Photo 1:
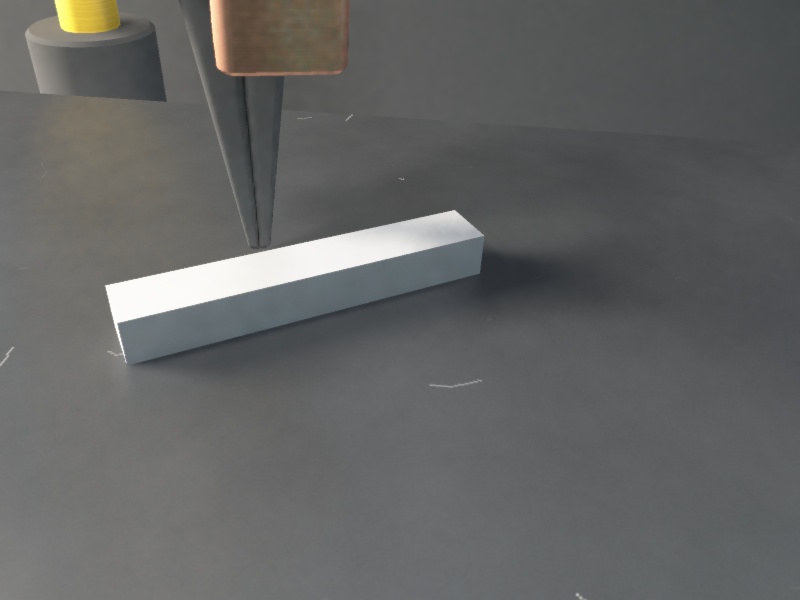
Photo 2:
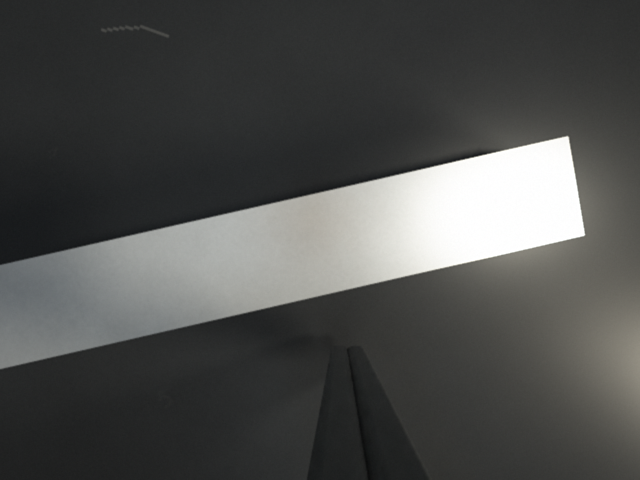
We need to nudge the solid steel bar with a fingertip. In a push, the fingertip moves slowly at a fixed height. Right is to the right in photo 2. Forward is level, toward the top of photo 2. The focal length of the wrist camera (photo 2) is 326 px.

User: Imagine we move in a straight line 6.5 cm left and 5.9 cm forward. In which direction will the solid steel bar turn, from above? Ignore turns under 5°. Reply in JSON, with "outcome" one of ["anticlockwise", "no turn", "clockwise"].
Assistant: {"outcome": "clockwise"}
